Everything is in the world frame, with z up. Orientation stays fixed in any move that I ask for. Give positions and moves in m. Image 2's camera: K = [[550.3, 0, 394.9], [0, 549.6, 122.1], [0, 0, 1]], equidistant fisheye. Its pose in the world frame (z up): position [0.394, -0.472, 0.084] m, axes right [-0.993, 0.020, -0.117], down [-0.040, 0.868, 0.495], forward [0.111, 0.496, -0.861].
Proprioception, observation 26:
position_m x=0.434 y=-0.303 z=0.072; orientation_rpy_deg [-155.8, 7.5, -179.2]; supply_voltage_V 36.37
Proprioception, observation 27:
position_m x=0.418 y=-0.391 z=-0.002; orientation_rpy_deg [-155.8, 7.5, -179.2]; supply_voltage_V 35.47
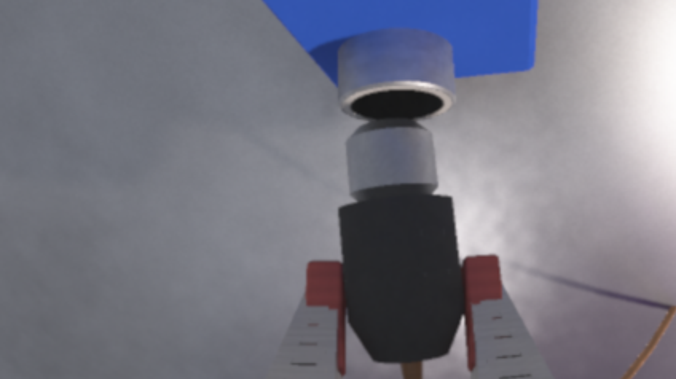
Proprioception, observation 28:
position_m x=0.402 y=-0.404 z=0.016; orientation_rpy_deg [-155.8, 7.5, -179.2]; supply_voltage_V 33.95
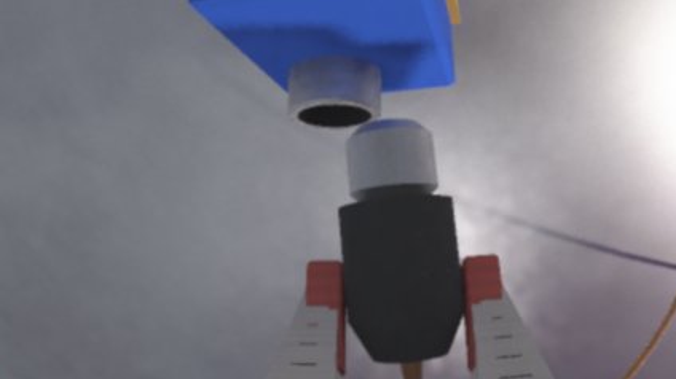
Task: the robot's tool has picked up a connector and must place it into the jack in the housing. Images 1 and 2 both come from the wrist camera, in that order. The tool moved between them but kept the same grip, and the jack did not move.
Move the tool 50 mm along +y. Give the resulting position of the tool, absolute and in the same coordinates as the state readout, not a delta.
x=0.402 y=-0.354 z=0.016
